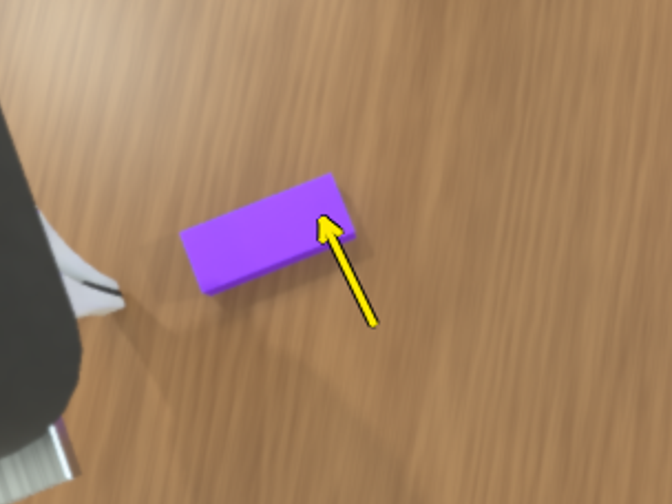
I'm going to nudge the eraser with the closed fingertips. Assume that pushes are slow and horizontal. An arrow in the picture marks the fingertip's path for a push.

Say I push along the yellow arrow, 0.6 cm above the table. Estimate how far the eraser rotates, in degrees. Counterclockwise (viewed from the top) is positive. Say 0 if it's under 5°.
22
